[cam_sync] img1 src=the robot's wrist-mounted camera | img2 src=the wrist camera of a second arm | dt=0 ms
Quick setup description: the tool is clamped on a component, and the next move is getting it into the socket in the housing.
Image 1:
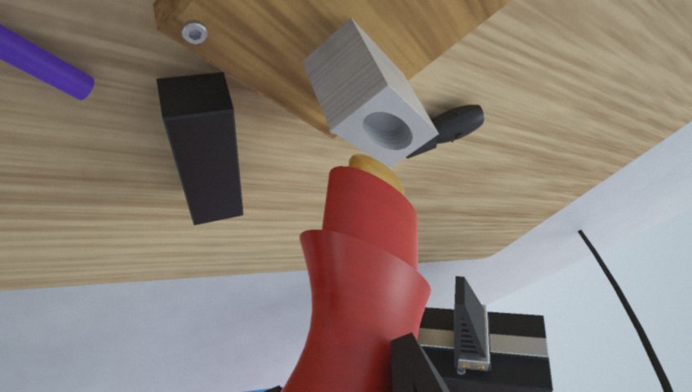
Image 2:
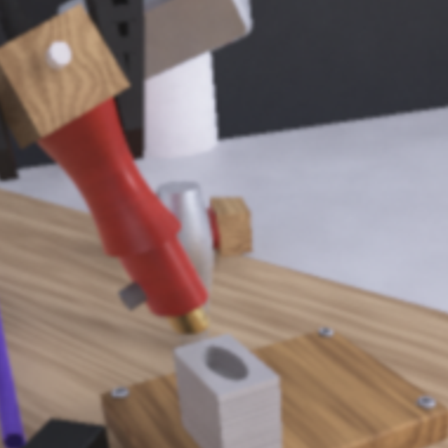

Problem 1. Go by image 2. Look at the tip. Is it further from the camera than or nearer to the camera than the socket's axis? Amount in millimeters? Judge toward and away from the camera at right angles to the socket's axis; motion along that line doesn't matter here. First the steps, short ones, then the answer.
Image 2: tip at [191, 325], socket at [223, 362]
Image 1: tip at [377, 175], socket at [389, 132]
Let g be the gap along the axis, d the offset away from image 2's camera, and s the offset to the right in image 2
s ≈ -7.4 mm
In image 2 it looks 10.1 mm out along the axis: 0.88 g + 0.47 d + 0.01 s = 10.1
In image 1 it looks 7.9 mm out along the axis: 0.82 g - 0.57 d + 0.07 s = 7.9
Solving: g = 11.0 mm, d = 1.1 mm
Answer: Further, 1.1 mm
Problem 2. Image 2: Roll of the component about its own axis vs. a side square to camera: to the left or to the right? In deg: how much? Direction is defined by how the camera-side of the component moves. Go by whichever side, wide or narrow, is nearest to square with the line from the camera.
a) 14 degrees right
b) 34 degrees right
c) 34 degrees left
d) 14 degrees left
a
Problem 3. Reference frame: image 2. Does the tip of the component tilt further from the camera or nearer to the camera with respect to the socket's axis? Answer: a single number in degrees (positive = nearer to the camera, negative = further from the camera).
6
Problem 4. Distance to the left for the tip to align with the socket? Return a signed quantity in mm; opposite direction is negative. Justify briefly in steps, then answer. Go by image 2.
Tip at [191, 325], socket at [223, 362]
Gap along the axis ≈ 11.0 mm
Pushed straight in, it lands at [195, 363]
Its miss has a component of 27.9 px to the left
Scale that way ≈ 3.78 px/mm
Offset = 27.9 / 3.78 = 7.4 mm
Answer: -7.4
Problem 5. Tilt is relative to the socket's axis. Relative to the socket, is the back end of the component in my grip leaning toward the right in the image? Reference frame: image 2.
No
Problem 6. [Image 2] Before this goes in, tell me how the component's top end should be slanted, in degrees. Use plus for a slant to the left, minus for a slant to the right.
-23°
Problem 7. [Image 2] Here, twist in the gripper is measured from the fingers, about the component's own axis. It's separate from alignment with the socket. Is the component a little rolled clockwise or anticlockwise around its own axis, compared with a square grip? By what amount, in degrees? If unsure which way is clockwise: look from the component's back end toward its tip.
Anticlockwise, 12 degrees
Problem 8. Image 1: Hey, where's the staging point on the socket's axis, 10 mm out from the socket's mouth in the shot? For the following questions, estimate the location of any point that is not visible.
[404, 161]
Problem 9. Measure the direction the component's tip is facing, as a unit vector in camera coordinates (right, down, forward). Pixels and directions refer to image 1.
[0.09, -0.85, 0.52]
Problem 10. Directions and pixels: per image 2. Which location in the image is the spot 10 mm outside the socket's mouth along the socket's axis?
[220, 327]
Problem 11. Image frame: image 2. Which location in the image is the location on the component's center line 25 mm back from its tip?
[140, 236]
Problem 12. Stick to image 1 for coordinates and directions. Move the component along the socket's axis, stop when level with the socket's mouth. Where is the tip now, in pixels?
[362, 141]
